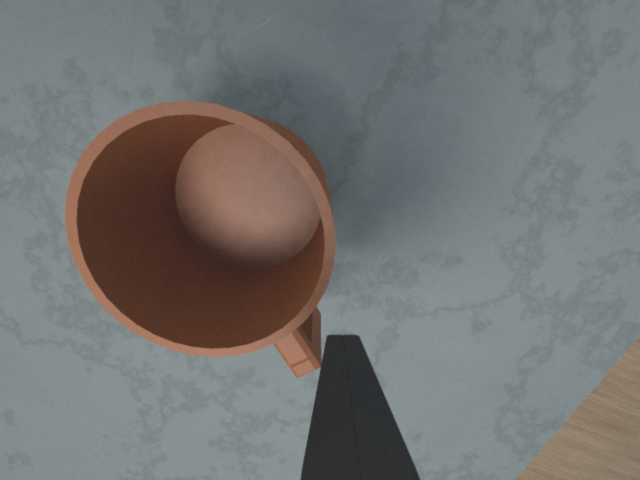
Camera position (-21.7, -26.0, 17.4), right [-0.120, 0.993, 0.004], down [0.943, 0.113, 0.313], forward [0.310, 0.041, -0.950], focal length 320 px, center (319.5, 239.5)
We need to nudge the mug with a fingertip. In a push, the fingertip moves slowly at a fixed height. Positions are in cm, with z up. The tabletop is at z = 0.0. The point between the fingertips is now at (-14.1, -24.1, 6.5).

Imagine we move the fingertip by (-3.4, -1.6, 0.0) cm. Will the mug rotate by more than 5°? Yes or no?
Yes
